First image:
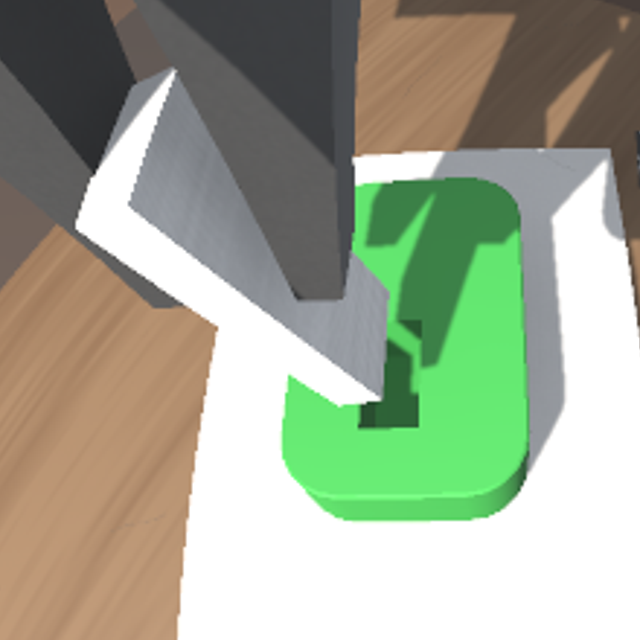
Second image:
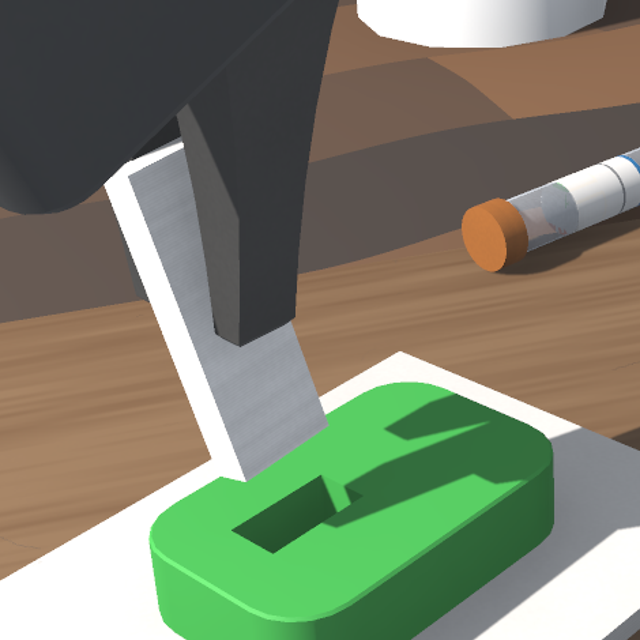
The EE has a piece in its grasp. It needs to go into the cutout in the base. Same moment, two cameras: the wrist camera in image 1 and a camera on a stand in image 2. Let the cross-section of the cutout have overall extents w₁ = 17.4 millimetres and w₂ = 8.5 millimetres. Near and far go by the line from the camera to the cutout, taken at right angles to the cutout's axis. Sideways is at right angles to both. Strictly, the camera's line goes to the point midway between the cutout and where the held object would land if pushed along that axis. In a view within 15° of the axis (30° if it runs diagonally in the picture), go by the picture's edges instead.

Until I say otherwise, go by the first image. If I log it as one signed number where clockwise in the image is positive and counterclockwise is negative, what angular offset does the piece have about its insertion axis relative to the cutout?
2°

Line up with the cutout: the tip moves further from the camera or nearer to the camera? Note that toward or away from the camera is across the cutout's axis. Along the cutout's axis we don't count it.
further

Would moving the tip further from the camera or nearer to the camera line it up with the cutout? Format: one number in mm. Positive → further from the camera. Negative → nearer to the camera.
+1

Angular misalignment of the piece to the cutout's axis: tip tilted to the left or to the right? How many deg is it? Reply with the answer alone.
right, 16°

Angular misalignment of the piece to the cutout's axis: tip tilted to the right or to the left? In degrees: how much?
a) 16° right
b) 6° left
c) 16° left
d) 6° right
a

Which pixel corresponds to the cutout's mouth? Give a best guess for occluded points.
(390, 372)

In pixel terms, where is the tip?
(363, 347)

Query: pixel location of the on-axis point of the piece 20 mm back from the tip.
(278, 273)

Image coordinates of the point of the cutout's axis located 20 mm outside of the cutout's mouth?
(363, 294)

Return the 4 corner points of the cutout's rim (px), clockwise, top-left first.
(366, 321), (422, 319), (418, 427), (358, 429)

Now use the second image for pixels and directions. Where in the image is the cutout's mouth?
(298, 512)

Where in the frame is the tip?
(274, 450)

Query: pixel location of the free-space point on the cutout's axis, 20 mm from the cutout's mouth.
(285, 388)

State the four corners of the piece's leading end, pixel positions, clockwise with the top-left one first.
(218, 475), (300, 420), (329, 425), (246, 482)

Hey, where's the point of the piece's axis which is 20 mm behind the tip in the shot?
(224, 318)

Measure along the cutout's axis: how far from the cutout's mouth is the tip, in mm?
10 mm

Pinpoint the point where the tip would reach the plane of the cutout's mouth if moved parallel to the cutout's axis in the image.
(280, 513)

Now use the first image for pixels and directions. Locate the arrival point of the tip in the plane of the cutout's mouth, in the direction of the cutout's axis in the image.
(378, 382)

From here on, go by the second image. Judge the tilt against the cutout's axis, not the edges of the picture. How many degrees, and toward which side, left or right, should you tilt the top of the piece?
14 degrees, right

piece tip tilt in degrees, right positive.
14
